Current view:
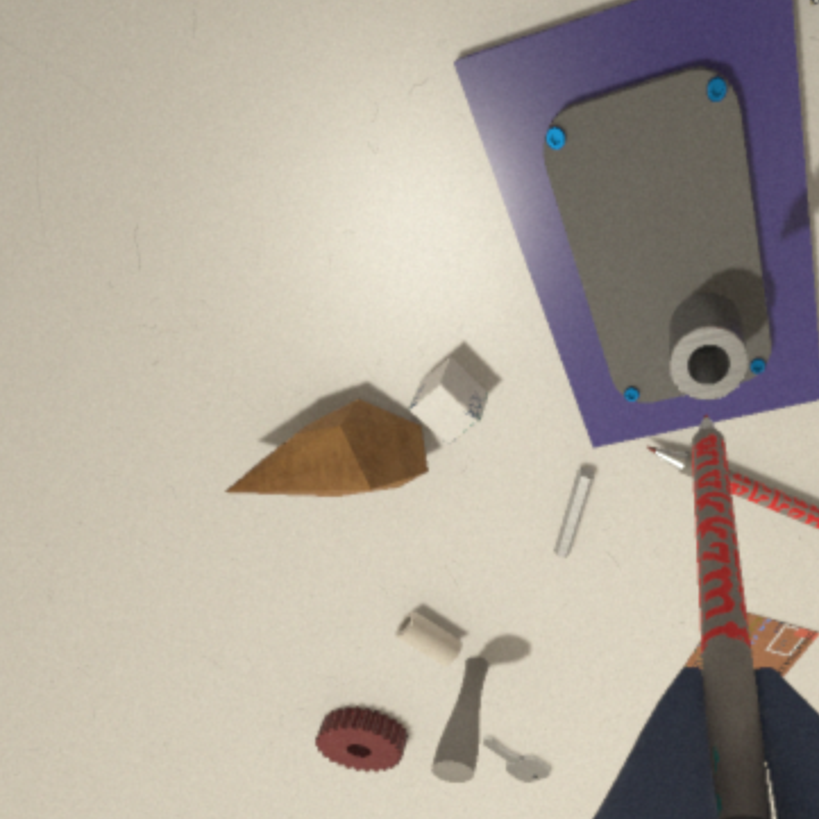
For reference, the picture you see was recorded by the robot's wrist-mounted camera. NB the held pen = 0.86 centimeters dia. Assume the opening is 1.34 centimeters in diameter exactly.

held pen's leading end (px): (705, 415)
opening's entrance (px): (708, 365)
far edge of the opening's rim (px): (710, 384)
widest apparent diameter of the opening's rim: 44 px
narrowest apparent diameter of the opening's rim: 40 px
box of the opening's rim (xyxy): [687, 344, 730, 384]
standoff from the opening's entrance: 37 mm
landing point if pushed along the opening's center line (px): (700, 349)
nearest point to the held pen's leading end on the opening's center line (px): (714, 432)

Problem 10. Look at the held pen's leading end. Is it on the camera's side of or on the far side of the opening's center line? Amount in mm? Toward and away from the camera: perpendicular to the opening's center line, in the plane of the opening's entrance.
camera's side, 5 mm

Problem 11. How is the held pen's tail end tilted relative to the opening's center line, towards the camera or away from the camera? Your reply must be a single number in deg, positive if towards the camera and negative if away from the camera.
6

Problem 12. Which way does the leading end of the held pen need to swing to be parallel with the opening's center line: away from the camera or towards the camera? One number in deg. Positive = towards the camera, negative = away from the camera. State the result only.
6

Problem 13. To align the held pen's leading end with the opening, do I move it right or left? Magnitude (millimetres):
right, 2 mm
